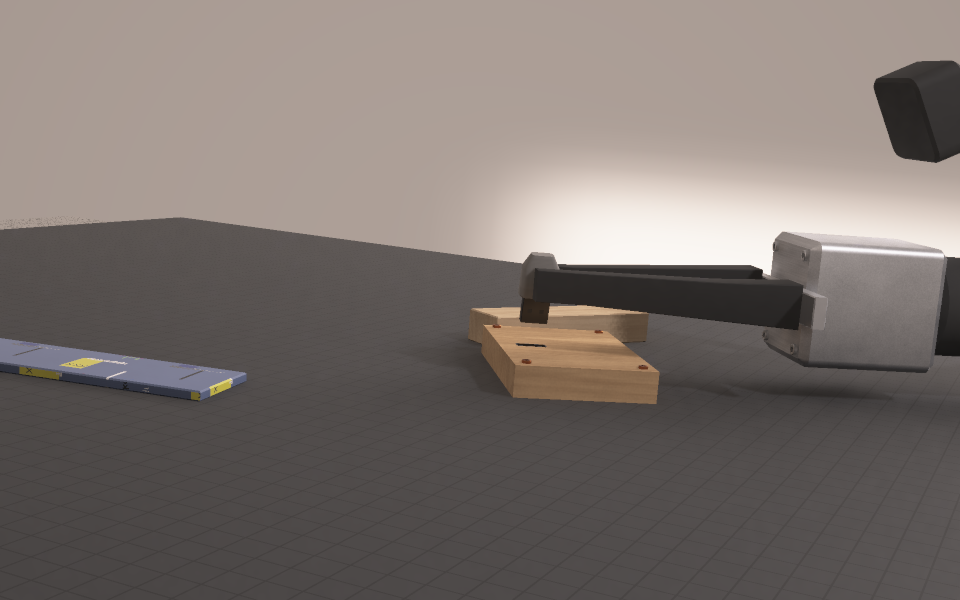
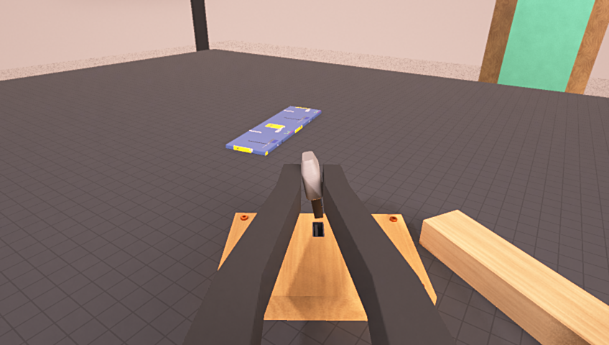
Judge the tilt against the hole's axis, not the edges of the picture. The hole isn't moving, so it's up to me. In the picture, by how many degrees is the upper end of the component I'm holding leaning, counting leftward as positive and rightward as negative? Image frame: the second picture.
11°
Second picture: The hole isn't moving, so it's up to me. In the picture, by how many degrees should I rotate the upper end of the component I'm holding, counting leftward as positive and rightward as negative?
-11°
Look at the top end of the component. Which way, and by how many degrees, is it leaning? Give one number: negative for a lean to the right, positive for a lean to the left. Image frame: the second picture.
+11°
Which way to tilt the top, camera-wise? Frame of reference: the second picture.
Away from the camera.
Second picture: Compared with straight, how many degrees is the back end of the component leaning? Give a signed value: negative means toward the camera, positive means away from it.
-2°
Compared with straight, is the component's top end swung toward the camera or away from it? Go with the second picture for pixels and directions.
The top end is swung toward the camera.
